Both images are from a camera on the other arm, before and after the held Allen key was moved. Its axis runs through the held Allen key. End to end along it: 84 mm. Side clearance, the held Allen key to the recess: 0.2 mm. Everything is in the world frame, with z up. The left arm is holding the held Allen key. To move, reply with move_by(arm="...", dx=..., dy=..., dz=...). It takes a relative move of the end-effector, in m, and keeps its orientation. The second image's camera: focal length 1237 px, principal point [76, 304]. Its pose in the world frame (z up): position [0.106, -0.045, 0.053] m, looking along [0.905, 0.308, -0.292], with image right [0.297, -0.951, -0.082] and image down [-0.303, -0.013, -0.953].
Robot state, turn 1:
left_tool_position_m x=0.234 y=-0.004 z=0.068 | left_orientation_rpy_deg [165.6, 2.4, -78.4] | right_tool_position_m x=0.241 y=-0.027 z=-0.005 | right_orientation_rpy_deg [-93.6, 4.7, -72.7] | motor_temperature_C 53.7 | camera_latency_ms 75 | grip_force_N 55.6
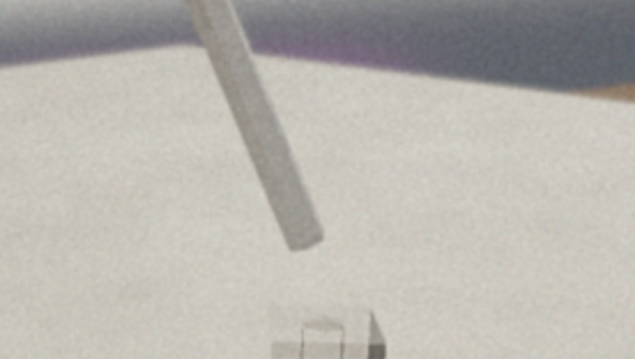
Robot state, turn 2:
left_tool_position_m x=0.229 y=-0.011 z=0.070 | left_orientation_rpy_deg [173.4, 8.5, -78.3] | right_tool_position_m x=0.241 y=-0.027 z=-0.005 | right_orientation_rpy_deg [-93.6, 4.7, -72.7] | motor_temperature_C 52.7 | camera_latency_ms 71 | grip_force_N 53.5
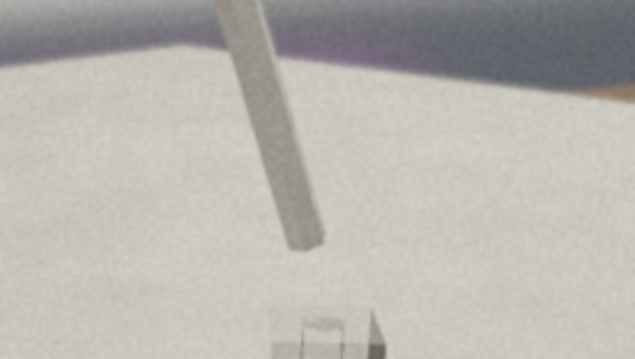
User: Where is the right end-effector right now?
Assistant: x=0.241 y=-0.027 z=-0.005

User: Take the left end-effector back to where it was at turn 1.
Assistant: move_by(arm="left", dx=0.005, dy=0.007, dz=-0.002)

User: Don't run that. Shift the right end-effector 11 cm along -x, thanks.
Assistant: move_by(arm="right", dx=-0.110, dy=0.000, dz=0.000)
